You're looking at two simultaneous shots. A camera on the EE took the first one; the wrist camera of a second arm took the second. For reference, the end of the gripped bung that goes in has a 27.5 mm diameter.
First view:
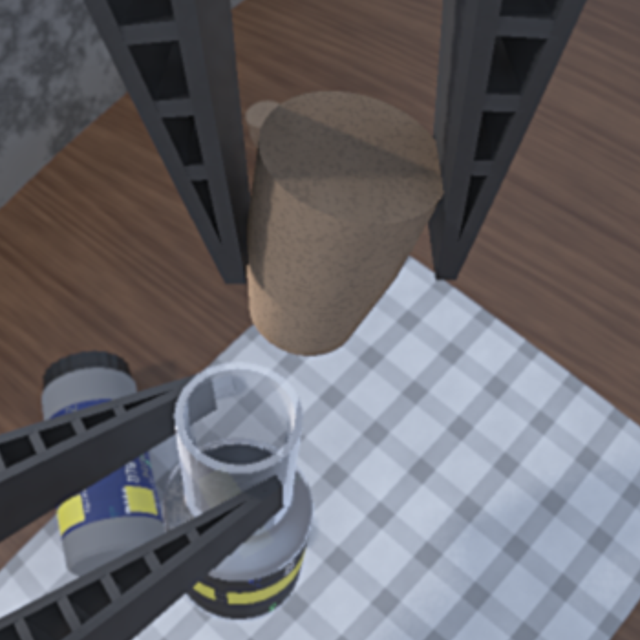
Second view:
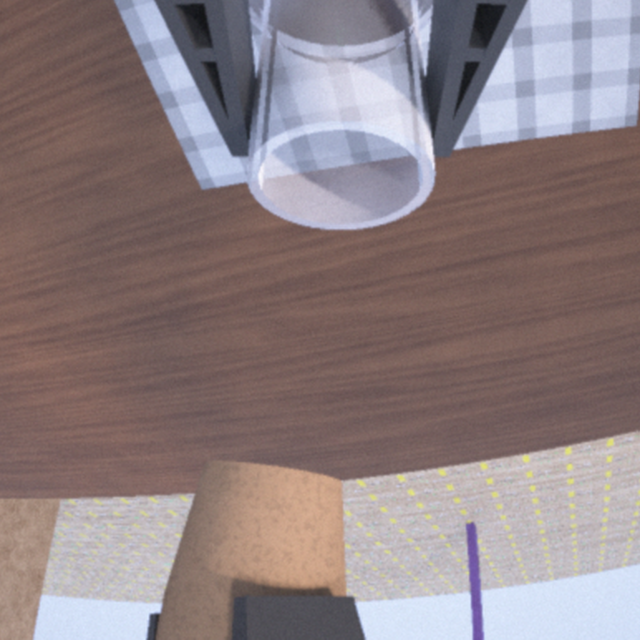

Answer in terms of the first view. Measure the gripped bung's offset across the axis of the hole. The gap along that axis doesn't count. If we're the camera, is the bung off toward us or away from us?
toward us
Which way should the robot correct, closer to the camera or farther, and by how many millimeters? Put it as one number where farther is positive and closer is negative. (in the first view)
+4.0 mm
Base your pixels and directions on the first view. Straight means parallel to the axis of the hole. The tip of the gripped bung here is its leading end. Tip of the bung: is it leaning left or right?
Left.
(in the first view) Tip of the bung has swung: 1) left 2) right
1
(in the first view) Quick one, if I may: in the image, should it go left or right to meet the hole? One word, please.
left
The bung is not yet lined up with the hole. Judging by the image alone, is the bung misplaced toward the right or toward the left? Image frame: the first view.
Toward the right
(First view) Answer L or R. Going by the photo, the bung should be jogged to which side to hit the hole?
L
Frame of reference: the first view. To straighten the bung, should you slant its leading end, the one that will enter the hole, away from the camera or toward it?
toward
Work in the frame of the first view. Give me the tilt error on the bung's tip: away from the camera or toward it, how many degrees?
Away from the camera, 4°
